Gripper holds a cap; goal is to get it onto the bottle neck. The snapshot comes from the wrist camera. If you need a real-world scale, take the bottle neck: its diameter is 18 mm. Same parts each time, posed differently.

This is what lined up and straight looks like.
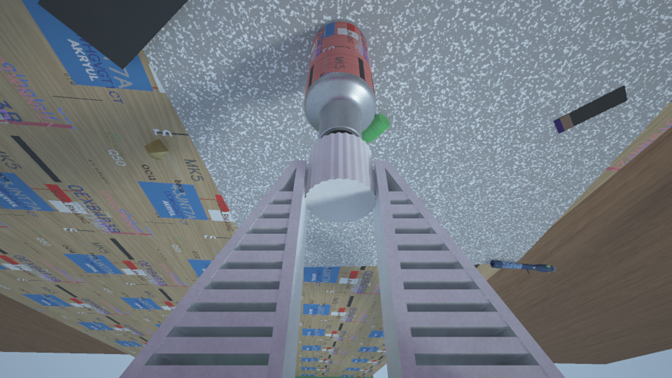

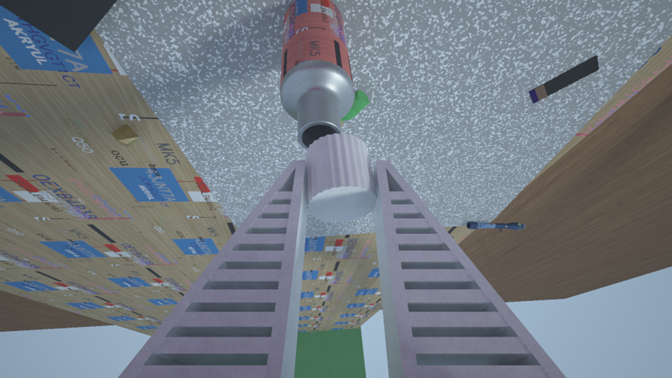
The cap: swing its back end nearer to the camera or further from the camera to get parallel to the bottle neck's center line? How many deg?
nearer, 0.1 deg
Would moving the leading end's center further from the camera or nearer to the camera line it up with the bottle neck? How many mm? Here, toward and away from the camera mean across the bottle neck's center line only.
nearer, 0.2 mm
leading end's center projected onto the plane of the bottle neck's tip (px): (335, 137)
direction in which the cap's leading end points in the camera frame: [-0.09, -0.83, 0.54]

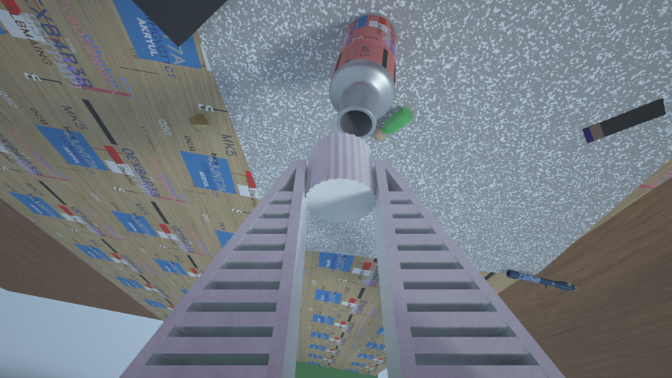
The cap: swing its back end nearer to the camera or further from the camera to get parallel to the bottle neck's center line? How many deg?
further, 1.4 deg
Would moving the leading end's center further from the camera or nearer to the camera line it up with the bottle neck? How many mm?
further, 2.0 mm
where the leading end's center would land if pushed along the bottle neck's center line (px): (348, 118)
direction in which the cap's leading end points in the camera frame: [0.00, -0.76, 0.65]

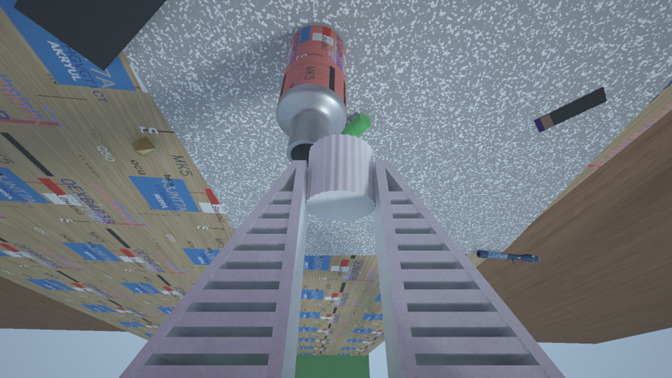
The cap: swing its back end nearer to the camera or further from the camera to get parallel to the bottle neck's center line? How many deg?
nearer, 8.1 deg
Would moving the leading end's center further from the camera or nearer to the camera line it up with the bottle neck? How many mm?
further, 9.6 mm
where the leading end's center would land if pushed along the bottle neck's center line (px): (341, 141)
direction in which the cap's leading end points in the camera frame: [0.02, -0.87, 0.49]

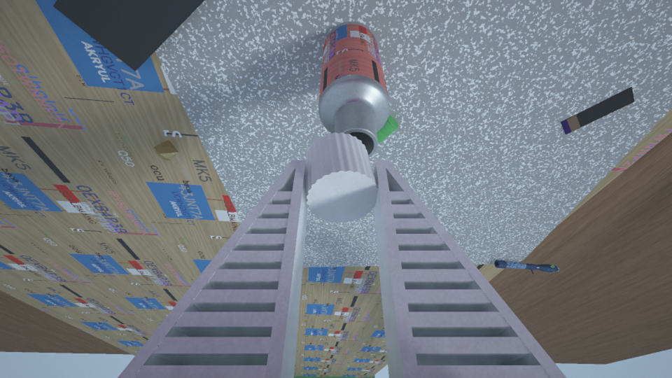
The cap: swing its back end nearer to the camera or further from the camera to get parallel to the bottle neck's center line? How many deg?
further, 6.9 deg
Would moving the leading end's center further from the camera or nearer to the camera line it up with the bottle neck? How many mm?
further, 0.7 mm
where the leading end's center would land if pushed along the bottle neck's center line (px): (336, 145)
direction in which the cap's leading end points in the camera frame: [-0.10, -0.67, 0.74]

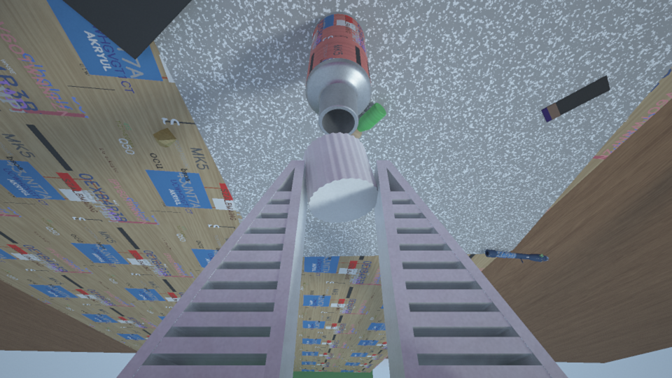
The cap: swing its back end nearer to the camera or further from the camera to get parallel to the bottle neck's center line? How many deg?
nearer, 0.3 deg
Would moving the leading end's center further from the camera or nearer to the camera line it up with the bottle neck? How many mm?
further, 1.6 mm
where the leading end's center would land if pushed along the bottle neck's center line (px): (335, 119)
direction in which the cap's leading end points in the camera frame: [-0.16, -0.75, 0.64]

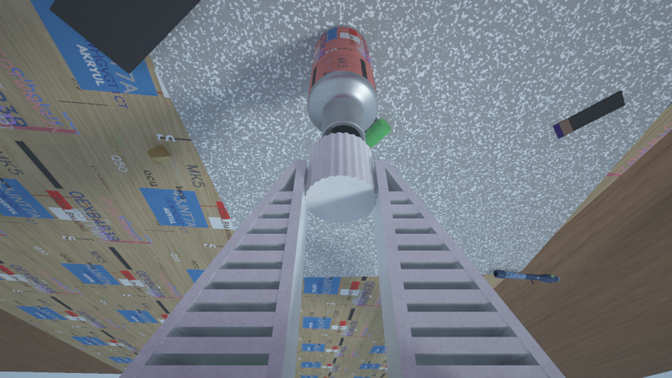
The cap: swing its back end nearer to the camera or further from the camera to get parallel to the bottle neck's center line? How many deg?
0.0 deg
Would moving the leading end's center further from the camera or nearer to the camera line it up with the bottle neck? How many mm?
nearer, 1.5 mm
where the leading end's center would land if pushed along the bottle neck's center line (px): (340, 143)
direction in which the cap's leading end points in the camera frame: [0.00, -0.72, 0.69]

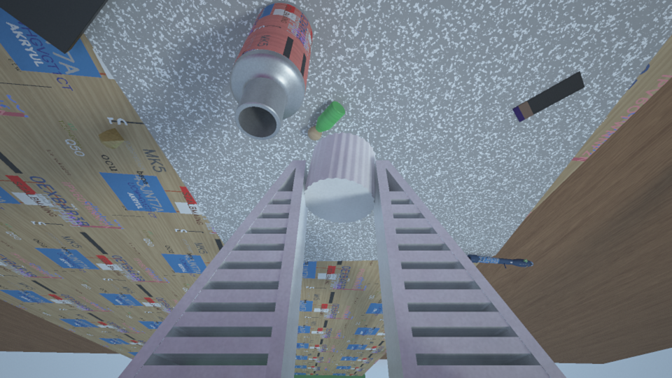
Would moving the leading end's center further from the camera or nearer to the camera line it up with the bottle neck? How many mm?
nearer, 0.8 mm
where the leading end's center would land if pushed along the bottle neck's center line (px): (343, 138)
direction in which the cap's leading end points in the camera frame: [0.09, -0.75, 0.65]
